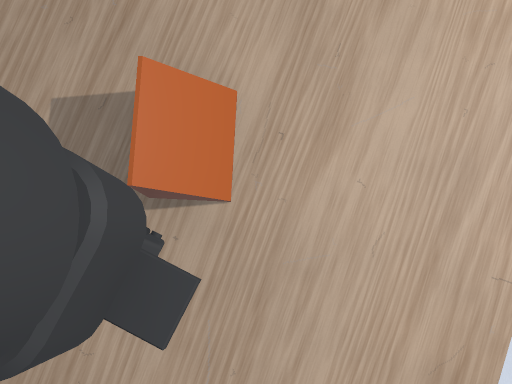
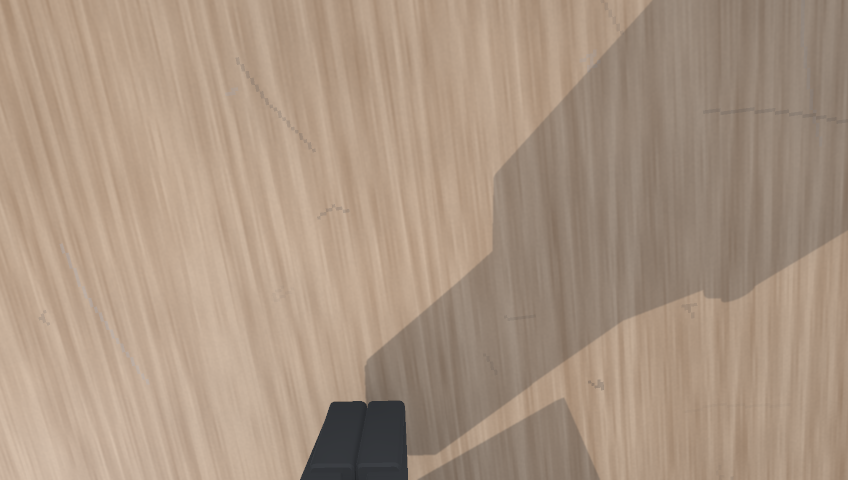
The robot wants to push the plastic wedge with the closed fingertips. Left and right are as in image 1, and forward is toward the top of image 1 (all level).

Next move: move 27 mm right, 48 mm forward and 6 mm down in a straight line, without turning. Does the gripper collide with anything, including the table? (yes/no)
yes
